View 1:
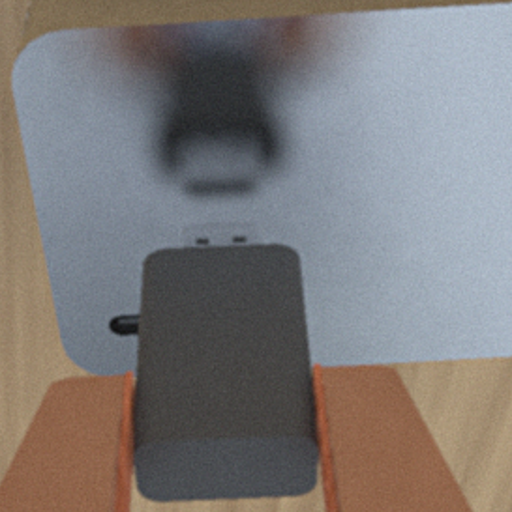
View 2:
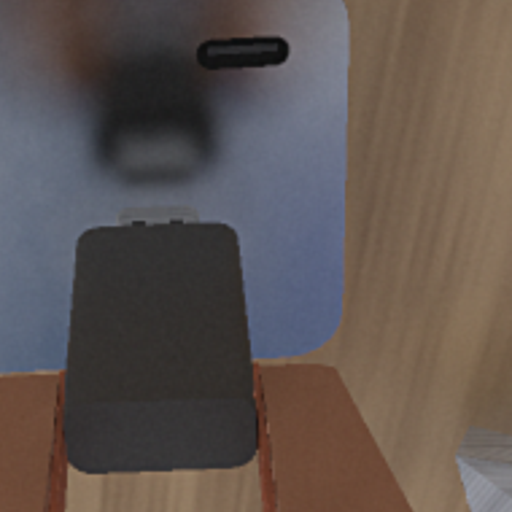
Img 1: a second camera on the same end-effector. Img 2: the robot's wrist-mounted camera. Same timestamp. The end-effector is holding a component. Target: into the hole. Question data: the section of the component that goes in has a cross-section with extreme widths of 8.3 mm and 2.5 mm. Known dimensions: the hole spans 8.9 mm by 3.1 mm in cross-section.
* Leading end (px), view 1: (221, 230)
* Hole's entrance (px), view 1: (148, 324)
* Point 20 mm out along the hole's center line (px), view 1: (141, 457)
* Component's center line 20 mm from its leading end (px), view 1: (224, 365)
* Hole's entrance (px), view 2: (242, 52)
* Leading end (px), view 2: (157, 215)
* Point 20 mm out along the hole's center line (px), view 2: (259, 156)
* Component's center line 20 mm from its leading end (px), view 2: (159, 339)
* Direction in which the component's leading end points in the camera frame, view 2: [-0.02, -0.55, 0.84]
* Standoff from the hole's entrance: 3.7 mm
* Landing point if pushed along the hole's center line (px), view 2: (157, 196)
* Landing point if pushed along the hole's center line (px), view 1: (220, 209)
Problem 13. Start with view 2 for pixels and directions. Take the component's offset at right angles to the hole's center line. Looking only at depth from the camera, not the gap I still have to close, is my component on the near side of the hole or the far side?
It's on the far side.
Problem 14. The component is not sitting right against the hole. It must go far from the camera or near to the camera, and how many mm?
Near to the camera, by 15.2 mm.
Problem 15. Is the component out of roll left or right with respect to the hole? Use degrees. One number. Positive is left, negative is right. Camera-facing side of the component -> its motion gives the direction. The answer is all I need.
-1
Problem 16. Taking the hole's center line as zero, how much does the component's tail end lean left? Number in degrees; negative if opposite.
0
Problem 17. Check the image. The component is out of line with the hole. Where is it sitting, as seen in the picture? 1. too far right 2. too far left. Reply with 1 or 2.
2
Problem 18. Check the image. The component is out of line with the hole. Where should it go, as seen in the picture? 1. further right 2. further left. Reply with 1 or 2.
1
